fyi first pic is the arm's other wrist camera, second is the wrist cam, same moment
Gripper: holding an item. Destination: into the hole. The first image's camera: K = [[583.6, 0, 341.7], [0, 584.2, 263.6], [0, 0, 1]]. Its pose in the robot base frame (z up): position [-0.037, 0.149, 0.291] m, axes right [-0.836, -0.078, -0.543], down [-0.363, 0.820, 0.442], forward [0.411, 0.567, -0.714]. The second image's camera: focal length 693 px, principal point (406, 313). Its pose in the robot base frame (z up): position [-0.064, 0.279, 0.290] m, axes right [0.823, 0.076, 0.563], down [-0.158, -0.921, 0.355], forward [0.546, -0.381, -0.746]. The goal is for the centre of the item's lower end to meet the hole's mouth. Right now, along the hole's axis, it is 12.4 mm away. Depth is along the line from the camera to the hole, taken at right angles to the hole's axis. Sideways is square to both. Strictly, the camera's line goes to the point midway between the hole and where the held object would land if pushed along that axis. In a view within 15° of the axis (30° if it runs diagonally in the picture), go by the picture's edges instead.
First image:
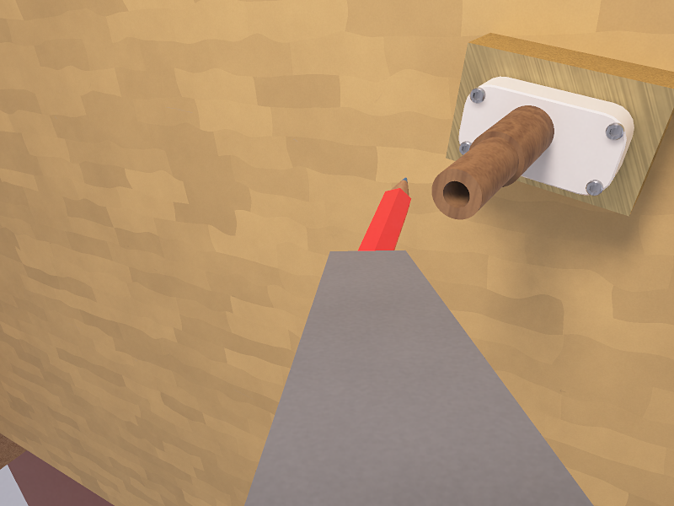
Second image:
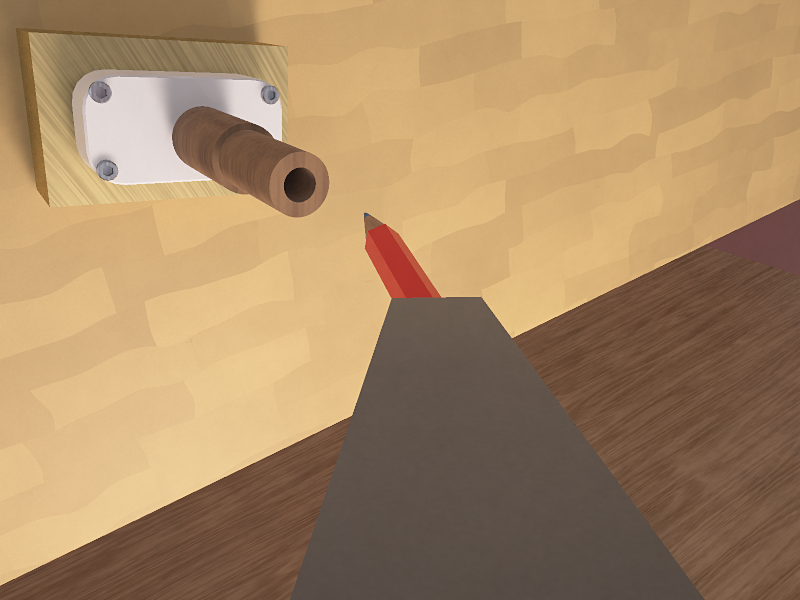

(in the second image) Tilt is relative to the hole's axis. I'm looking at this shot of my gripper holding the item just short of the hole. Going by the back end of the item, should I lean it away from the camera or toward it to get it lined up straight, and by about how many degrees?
Away from the camera, 15°
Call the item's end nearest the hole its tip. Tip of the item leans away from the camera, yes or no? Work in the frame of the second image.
Yes
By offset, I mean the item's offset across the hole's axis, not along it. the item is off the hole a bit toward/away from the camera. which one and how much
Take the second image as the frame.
away, 14.8 mm
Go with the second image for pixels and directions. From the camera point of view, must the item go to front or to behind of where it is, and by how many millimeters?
To front, 14.8 mm
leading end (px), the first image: (405, 178)
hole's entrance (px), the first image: (456, 194)
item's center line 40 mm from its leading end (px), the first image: (384, 231)
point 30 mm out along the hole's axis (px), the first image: (415, 230)
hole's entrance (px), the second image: (300, 185)
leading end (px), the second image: (365, 213)
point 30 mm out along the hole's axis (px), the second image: (356, 212)
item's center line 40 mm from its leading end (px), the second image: (402, 275)
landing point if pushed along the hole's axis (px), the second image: (342, 203)
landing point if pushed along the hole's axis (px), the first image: (422, 166)
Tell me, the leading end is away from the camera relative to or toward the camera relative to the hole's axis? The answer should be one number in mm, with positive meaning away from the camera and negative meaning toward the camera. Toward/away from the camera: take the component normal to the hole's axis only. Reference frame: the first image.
3.3
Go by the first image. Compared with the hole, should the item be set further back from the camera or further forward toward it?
Further forward
